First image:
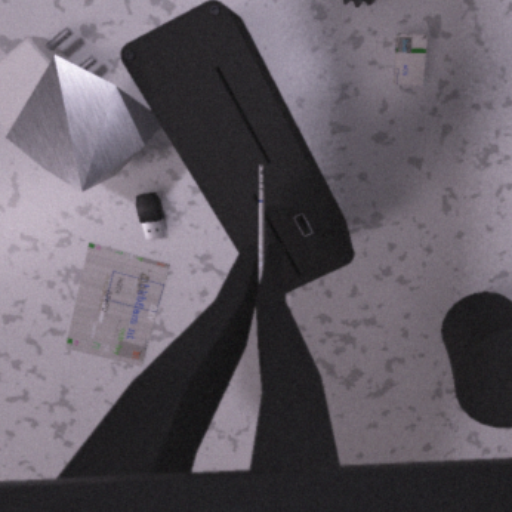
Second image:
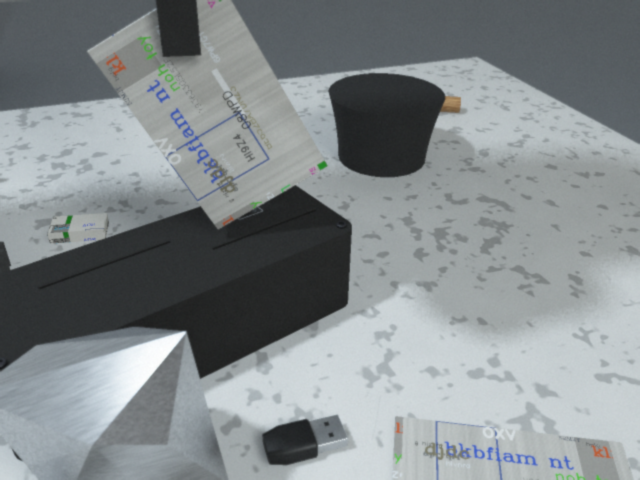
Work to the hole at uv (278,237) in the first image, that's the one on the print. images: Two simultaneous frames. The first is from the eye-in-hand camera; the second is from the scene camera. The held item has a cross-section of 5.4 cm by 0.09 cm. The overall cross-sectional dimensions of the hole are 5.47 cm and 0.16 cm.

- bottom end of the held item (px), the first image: (264, 257)
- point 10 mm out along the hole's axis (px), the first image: (276, 245)
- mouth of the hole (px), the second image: (267, 227)
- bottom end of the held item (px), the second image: (272, 197)
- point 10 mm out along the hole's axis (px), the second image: (266, 208)
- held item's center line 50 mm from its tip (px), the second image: (206, 97)
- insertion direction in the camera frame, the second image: [-0.02, 0.83, 0.55]
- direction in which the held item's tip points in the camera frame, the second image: [0.47, 0.74, 0.48]
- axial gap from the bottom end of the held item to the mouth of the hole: 18.3 mm
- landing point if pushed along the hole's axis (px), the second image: (273, 234)
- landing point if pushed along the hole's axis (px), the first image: (268, 241)

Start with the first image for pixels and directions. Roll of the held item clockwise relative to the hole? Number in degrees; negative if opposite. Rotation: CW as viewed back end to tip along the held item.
+26

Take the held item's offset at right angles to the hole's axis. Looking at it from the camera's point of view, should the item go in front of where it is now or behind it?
front

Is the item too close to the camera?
No.

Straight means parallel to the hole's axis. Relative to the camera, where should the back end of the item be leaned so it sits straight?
Away from the camera

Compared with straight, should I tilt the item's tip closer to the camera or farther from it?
Closer to the camera.

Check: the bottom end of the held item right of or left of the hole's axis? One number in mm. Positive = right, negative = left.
-5.0

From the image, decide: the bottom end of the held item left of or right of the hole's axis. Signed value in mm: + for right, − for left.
-5.0

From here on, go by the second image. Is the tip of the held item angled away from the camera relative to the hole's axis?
no

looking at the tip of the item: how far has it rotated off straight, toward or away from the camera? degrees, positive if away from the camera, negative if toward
-4°

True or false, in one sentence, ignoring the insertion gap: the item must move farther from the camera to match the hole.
True, it must move farther from the camera.
